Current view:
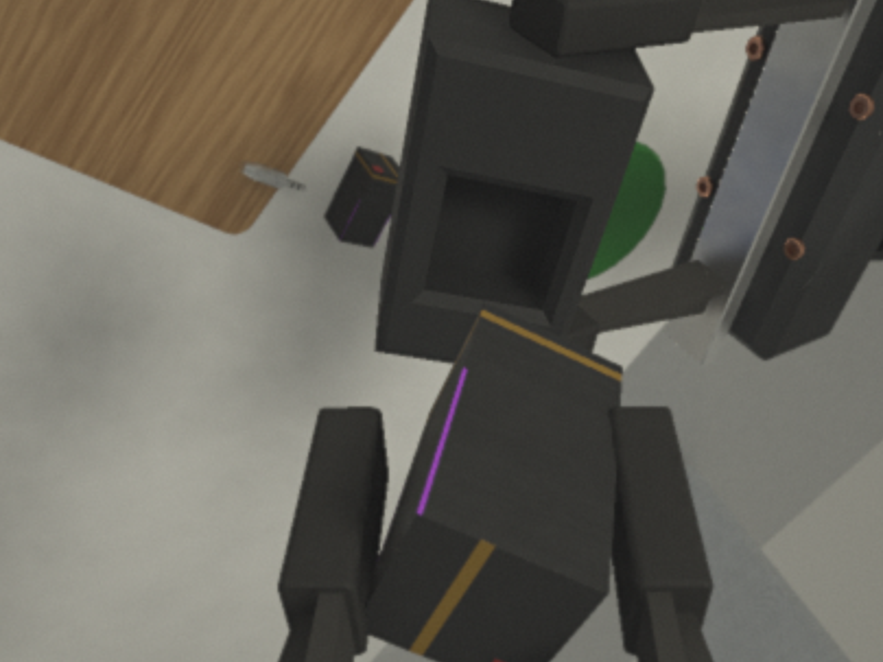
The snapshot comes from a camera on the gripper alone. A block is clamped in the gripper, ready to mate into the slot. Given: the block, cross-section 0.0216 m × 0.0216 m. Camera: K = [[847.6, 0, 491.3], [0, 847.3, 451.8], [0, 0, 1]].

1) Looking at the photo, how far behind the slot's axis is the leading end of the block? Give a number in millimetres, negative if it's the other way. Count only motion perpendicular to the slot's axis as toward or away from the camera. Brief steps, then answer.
Leading end at (522, 389), slot at (498, 252)
Gap along the axis ≈ 34.3 mm
Pushed straight in, it lands at (508, 267)
Its miss has a component of 16.3 px away from the viewer
Scale that way ≈ 5.01 px/mm
Offset = 16.3 / 5.01 = 3.3 mm
Answer: 3.3

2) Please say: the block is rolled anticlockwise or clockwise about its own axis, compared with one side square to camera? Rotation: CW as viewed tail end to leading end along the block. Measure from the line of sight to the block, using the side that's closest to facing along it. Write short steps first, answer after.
Across its leading end, its midline runs from (455, 359) to (587, 419)
Square to the camera, that would run from (450, 374) to (593, 404)
So it's rolled about 15° clockwise
Answer: Clockwise

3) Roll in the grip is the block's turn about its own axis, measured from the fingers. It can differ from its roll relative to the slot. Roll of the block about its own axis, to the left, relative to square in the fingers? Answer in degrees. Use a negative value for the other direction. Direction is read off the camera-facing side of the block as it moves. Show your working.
Across its leading end, its midline runs from (455, 359) to (587, 419)
Square in the fingers, that would run from (450, 383) to (595, 395)
So it's rolled about 24° to the right
Answer: -24

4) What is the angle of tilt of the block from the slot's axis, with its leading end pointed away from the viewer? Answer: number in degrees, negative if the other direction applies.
5

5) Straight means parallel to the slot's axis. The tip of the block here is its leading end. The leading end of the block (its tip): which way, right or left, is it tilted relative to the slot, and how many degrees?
Right, 11°

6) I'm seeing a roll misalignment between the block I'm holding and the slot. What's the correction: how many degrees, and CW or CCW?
10° CCW
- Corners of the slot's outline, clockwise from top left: (447, 180), (579, 206), (543, 316), (423, 295)
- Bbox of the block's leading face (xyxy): [429, 301, 622, 466]
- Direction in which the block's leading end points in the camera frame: [0.15, -0.63, 0.76]
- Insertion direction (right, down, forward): [-0.05, -0.68, 0.73]
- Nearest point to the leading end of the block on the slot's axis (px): (510, 373)
